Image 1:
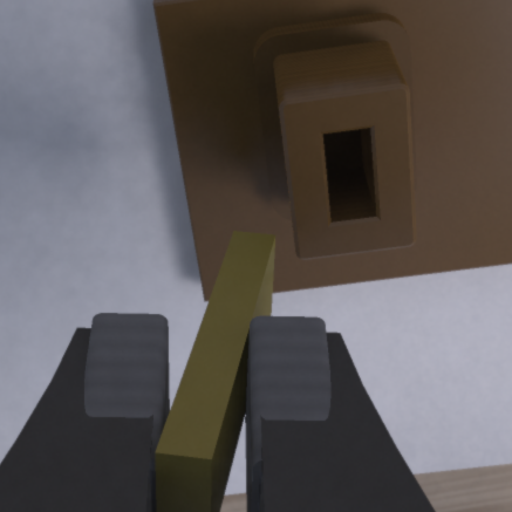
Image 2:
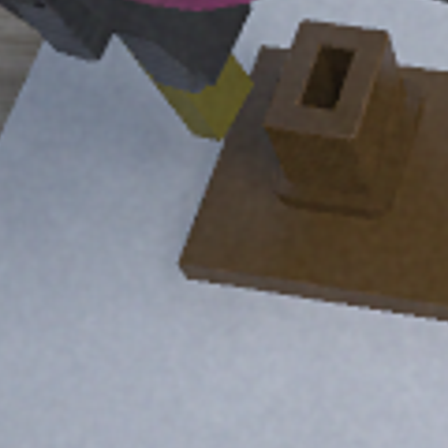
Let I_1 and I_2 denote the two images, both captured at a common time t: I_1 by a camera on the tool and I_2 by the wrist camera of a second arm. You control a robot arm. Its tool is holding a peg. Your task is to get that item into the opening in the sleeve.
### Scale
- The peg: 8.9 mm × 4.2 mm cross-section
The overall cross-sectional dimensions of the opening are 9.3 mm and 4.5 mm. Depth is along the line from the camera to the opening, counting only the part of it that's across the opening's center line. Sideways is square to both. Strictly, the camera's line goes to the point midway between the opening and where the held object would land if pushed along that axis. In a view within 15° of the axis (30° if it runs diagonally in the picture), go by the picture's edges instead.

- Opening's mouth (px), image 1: [350, 177]
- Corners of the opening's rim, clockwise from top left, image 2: [320, 44], [354, 49], [333, 108], [298, 103]
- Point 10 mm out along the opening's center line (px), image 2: [309, 28]
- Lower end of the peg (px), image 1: [253, 272]
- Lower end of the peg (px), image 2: [223, 109]
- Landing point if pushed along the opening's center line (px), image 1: [252, 265]
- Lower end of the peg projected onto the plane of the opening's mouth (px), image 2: [227, 116]
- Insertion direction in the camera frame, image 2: [0.04, 0.50, 0.86]

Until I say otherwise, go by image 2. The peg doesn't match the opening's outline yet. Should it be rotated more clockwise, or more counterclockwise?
It should be rotated more counterclockwise.

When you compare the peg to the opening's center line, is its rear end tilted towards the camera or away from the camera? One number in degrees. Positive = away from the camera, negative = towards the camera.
6

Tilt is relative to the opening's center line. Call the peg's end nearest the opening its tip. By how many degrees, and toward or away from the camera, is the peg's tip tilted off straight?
6 degrees, toward the camera.
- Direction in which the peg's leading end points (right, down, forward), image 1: [0.17, -0.57, 0.81]
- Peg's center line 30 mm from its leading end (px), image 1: [196, 458]

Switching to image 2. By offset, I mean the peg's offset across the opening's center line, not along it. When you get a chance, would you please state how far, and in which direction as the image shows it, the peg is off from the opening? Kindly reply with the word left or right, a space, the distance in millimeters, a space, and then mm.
left 13.3 mm

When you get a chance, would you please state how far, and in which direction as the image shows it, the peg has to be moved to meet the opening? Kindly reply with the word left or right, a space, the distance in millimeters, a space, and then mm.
right 13.3 mm
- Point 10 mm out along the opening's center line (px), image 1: [361, 222]
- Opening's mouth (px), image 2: [326, 76]

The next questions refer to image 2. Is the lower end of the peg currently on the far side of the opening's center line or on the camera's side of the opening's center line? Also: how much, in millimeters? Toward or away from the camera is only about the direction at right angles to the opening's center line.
Camera's side, 0.5 mm
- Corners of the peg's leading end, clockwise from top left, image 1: [233, 230], [275, 234], [271, 312], [231, 308]
